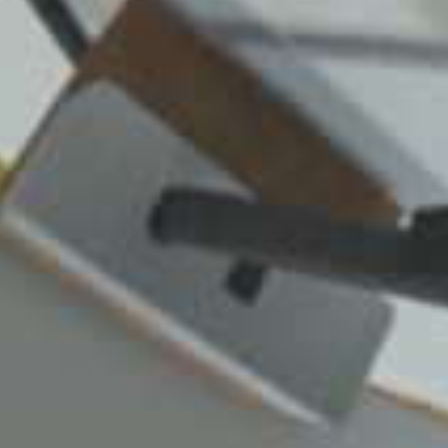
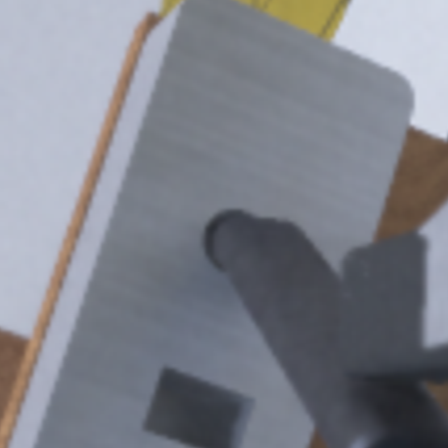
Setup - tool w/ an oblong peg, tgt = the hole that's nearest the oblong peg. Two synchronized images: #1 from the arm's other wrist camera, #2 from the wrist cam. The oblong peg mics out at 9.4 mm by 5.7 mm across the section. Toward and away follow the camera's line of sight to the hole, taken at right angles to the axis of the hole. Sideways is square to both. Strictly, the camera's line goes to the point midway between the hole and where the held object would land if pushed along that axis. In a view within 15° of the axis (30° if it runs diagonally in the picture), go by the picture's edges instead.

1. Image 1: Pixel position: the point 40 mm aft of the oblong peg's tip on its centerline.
x=378, y=256
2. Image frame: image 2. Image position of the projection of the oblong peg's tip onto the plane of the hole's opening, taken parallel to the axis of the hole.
x=253, y=247
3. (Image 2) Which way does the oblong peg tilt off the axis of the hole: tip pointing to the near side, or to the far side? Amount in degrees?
Far side, 16 deg
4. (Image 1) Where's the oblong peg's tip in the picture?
x=176, y=213
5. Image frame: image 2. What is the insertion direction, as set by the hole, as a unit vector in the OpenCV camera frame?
[-0.39, 0.02, 0.92]
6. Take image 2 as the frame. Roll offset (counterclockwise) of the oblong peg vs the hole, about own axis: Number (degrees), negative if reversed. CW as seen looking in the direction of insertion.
17
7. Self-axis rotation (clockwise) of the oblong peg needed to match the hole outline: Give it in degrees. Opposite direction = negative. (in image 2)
17
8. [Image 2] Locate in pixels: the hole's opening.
x=252, y=248
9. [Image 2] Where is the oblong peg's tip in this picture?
x=259, y=244
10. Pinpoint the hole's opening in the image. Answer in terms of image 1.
x=170, y=214
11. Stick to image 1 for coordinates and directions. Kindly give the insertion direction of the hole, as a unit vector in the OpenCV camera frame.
[-0.66, 0.01, 0.75]
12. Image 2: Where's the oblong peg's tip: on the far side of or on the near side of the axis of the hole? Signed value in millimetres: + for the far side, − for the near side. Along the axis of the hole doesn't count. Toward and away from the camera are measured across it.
0
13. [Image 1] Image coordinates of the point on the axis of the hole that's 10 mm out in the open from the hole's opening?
x=196, y=210
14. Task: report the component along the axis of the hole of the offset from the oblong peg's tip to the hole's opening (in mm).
2 mm
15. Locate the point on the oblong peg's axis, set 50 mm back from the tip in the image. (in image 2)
x=368, y=402
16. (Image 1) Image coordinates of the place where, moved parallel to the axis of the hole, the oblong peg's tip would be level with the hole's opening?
x=170, y=214
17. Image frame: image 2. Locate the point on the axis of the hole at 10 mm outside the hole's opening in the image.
x=283, y=234
